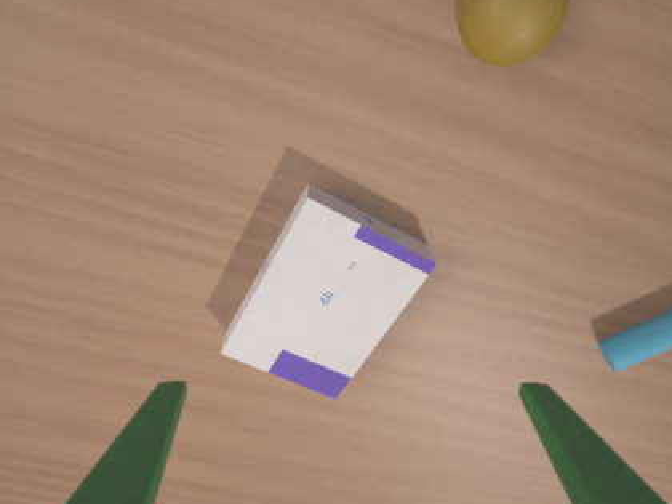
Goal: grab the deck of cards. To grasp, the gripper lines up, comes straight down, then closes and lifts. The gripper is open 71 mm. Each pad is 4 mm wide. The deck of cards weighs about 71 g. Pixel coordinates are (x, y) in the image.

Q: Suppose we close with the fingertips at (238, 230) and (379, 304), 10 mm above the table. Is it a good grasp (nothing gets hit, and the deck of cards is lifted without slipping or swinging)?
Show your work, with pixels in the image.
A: Way in: a finger hits the deck of cards at (389, 313).
Answer: No.
